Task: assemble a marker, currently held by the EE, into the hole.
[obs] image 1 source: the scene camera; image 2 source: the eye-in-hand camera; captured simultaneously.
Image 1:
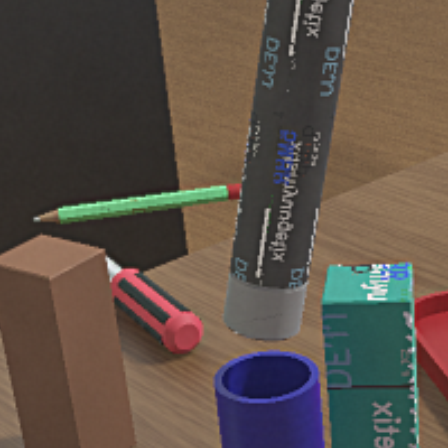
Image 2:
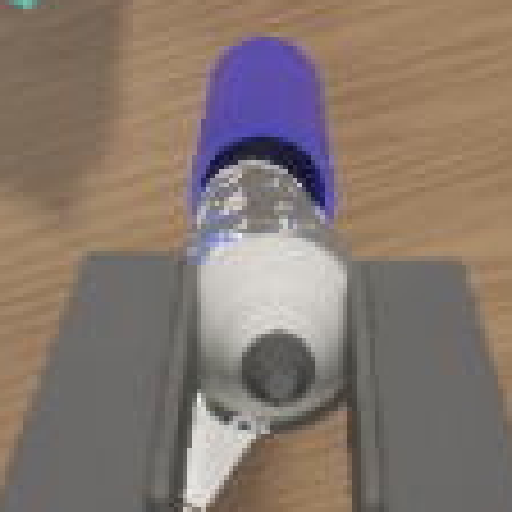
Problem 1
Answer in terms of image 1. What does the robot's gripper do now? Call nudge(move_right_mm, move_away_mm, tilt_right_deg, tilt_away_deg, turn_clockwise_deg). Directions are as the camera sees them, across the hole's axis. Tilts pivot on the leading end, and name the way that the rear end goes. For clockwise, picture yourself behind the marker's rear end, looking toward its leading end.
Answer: nudge(0.1, -1.4, -13, -3, 0)
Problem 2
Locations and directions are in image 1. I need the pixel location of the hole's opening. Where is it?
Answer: (266, 376)
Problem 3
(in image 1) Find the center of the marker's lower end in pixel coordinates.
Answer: (260, 326)
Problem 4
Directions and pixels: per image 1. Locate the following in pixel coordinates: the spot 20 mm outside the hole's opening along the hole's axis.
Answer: (258, 302)
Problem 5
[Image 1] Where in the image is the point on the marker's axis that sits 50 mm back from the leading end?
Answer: (291, 124)
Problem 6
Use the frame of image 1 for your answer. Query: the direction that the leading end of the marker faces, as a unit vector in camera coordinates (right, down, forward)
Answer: [-0.15, 0.91, 0.40]
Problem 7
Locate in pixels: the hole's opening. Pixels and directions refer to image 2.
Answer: (262, 195)
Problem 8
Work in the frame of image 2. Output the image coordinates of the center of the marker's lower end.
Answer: (253, 216)
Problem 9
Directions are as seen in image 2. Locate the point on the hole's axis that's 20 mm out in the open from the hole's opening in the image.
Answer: (261, 233)
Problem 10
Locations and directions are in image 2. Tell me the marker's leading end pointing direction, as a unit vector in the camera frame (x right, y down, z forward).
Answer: [-0.02, -0.03, 1.00]
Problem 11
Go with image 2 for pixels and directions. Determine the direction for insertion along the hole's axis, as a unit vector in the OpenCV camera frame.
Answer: [0.00, -0.26, 0.97]
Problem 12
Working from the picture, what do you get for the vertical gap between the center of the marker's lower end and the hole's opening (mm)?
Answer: 13 mm
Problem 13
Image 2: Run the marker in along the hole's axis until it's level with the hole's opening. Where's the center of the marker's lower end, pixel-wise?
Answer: (254, 193)
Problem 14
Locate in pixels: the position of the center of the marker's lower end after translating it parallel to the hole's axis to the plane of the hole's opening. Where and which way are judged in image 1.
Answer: (265, 373)
